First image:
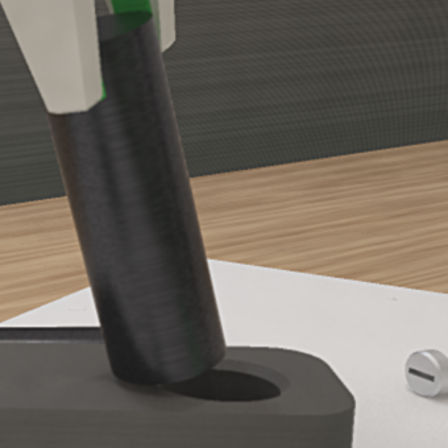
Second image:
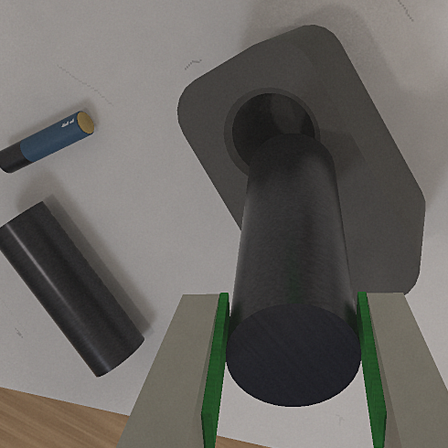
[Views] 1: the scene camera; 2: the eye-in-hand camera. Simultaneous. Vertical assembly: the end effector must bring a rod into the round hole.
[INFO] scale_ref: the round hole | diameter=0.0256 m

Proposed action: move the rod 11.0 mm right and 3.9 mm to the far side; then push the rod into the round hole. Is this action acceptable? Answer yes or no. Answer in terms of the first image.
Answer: No. Swing the rod's tail end 13.6° right and 9.2° to the far side, pivoting on its tip. Then make that move, and slide it straight in.
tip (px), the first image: [168, 357]
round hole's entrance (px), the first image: [219, 378]
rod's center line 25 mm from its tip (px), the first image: [143, 252]
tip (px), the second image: [292, 172]
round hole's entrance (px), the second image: [271, 137]
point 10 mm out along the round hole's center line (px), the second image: [261, 145]
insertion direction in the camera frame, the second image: [0.23, -0.27, 0.93]
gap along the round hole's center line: 5.5 mm
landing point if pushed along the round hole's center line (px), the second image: [296, 167]
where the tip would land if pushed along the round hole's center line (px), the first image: [167, 380]
